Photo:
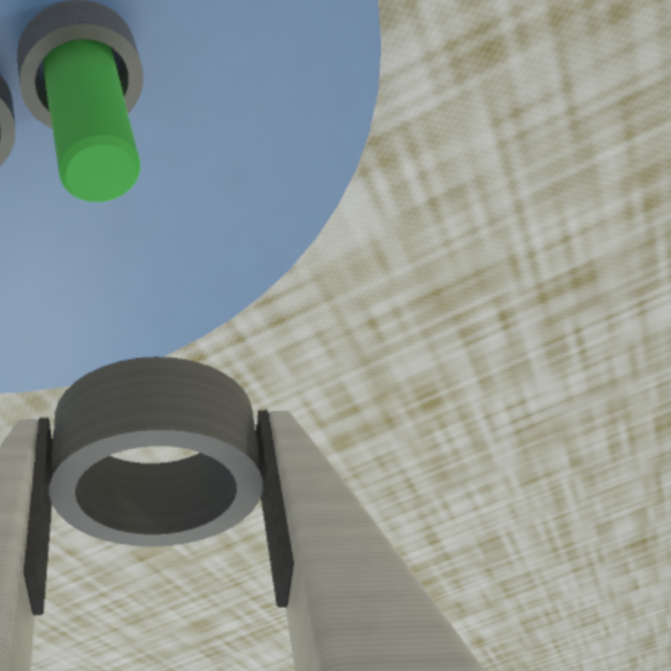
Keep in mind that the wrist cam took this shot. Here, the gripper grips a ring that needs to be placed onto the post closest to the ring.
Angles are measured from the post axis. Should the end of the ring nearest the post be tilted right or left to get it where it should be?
left
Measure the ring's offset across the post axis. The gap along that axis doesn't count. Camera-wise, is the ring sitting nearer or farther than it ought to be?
nearer
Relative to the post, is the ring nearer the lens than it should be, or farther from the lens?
Nearer
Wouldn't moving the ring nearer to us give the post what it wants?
No
